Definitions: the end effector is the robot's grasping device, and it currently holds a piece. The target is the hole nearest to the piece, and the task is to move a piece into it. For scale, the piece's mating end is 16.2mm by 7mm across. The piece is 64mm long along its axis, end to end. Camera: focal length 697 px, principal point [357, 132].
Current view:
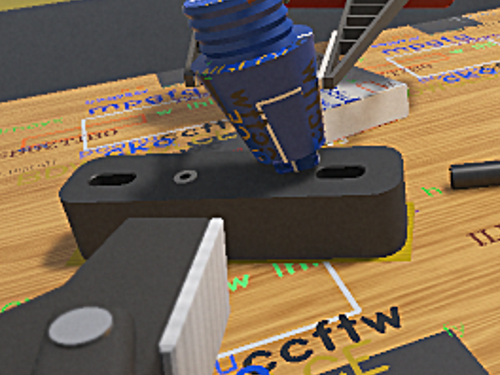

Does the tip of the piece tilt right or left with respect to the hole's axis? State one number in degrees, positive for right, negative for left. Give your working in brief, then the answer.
Tip at [298, 165]
50 mm back along its center line: [244, 33]
If it were straight, that would be at [274, 28]
The difference has a component of 30.8 px left
At about 3.28 px/mm, that's 30.8 / 3.28 = 9.4 mm
Its rear end leans asin(9.4 / 50) = 11° that way, so its tip points right
So: 11

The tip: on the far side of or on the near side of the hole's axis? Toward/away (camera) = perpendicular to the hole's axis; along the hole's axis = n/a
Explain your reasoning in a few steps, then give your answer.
Tip at [298, 165], hole at [339, 171]
Gap along the axis ≈ 1.6 mm
Pushed straight in, it lands at [299, 169]
Its miss has a component of 8.3 px to the far side
Scale that way ≈ 1.57 px/mm
Offset = 8.3 / 1.57 = 5.3 mm
So: far side

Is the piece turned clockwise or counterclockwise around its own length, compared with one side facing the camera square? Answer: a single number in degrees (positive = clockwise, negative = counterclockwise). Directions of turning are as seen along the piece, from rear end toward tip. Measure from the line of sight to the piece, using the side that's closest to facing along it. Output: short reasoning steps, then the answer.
Across its tip, its midline runs from [277, 169] to [319, 161]
Square to the camera, that would run from [277, 174] to [319, 157]
So it's rolled about 21° clockwise
So: 21

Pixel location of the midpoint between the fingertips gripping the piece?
[258, 82]

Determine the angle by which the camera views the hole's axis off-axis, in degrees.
58

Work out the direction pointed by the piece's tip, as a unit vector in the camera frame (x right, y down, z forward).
[0.29, 0.83, 0.48]

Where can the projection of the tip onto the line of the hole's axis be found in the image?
[339, 167]
